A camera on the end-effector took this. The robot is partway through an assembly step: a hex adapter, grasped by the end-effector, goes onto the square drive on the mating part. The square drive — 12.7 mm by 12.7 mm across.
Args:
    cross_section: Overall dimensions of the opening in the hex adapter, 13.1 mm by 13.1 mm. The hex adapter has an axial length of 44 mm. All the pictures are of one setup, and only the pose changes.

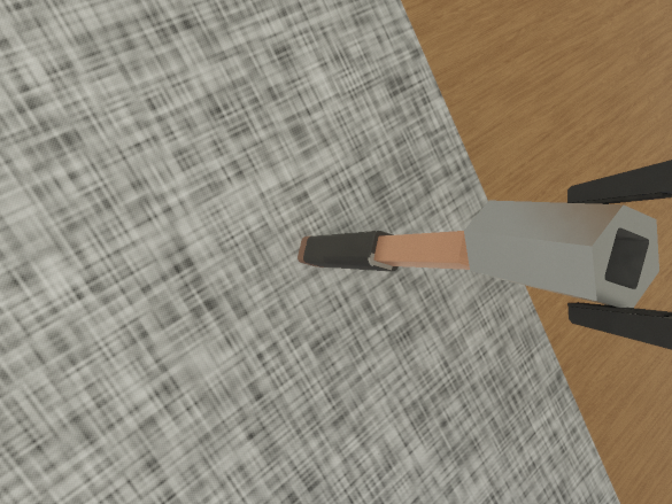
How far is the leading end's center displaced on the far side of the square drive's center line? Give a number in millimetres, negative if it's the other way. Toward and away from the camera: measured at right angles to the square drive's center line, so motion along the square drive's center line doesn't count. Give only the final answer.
-10
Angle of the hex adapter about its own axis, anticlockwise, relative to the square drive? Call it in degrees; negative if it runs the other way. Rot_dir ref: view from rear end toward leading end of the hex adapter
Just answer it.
1
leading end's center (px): (494, 240)
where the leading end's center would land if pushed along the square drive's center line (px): (453, 241)
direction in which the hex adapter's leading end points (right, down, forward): [-0.40, -0.11, 0.91]
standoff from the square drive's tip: 19 mm

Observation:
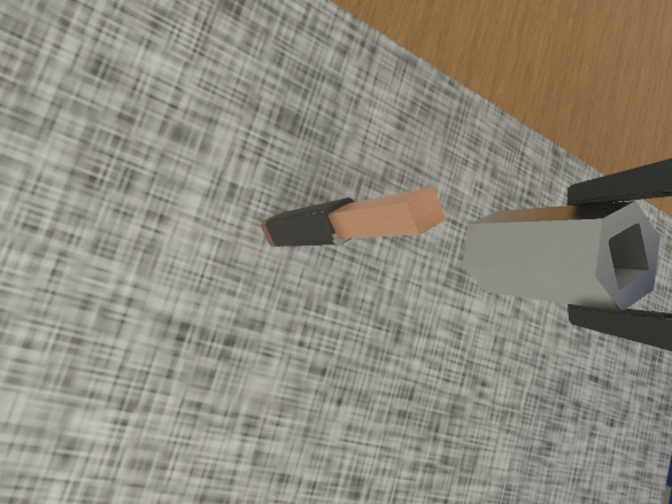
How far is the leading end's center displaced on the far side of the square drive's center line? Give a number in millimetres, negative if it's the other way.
16
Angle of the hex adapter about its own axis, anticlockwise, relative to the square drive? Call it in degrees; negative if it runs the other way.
-6
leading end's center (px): (491, 251)
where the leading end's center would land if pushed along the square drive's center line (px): (465, 251)
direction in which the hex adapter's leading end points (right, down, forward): [-0.43, -0.01, 0.90]
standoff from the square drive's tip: 12 mm

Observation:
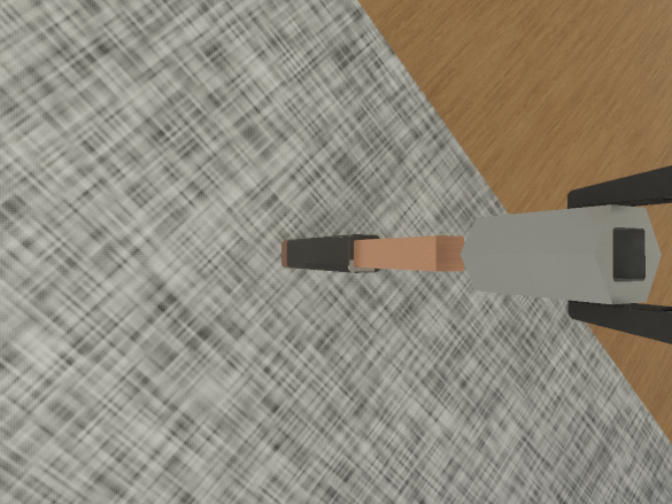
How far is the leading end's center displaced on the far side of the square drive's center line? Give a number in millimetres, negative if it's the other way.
5
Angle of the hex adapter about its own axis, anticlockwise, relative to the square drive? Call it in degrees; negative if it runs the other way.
0
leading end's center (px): (491, 254)
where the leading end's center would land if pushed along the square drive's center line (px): (460, 254)
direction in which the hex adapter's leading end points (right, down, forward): [-0.44, 0.02, 0.90]
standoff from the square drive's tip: 14 mm

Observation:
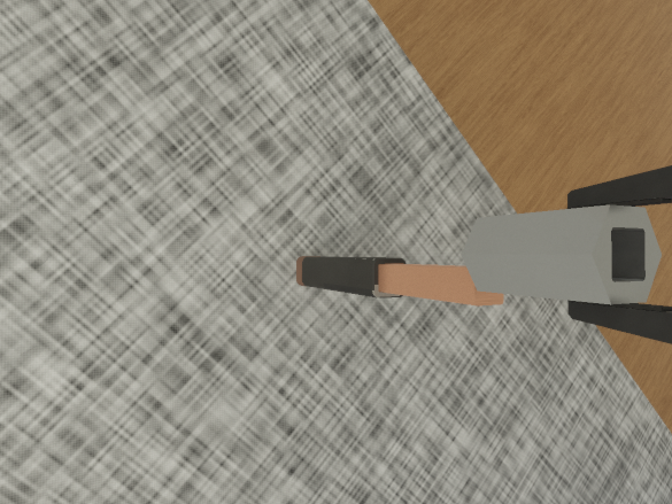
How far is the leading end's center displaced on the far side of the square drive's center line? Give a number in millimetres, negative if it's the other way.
-1
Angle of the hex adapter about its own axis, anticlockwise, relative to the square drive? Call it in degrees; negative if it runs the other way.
0
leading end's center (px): (492, 254)
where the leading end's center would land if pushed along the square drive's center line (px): (488, 254)
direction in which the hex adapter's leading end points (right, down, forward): [-0.42, 0.02, 0.91]
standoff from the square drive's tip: 2 mm

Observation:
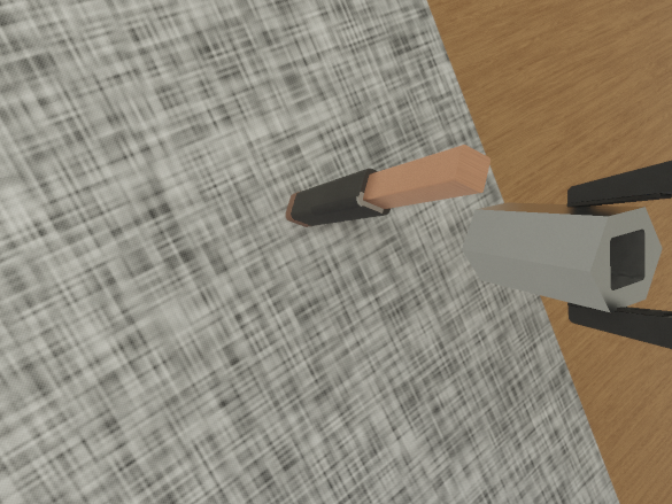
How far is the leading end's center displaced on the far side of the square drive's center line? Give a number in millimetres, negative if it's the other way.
3
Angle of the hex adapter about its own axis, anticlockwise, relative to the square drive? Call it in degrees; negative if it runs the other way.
29
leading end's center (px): (493, 241)
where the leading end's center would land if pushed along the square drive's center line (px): (489, 241)
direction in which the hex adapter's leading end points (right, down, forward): [-0.41, -0.11, 0.91]
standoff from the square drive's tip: 2 mm
